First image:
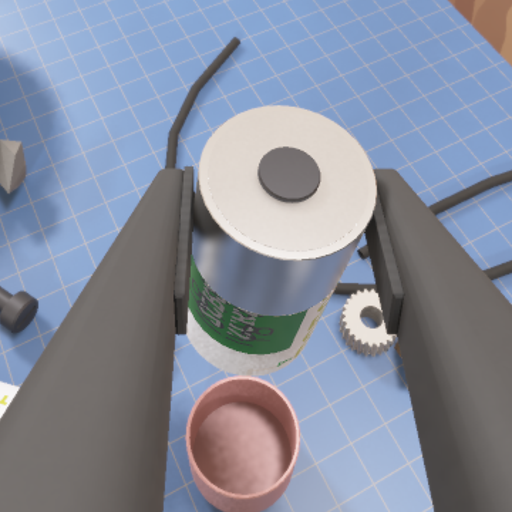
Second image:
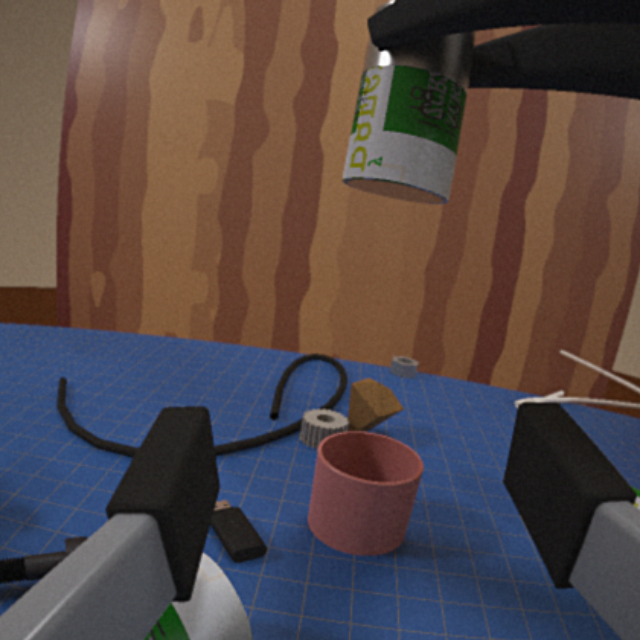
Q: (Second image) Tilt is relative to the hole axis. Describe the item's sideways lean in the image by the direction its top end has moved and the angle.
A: Right, 2°
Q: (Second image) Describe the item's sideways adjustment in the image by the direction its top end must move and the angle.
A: Left, 2°
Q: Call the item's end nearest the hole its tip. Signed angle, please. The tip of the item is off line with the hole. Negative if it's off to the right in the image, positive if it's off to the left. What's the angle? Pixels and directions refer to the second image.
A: 2°
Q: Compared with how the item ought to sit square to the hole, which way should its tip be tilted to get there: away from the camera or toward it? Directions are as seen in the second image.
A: Away from the camera
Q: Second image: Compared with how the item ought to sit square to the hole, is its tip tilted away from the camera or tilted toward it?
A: Toward it
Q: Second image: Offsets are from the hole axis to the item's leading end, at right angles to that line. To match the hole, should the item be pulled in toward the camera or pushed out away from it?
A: Pulled in
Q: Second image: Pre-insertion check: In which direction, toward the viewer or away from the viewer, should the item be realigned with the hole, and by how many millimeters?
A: Toward the viewer, 3 mm
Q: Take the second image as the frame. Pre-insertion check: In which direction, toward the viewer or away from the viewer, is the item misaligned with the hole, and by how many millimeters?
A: Away from the viewer, 3 mm
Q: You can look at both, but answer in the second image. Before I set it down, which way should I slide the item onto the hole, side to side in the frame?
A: Right
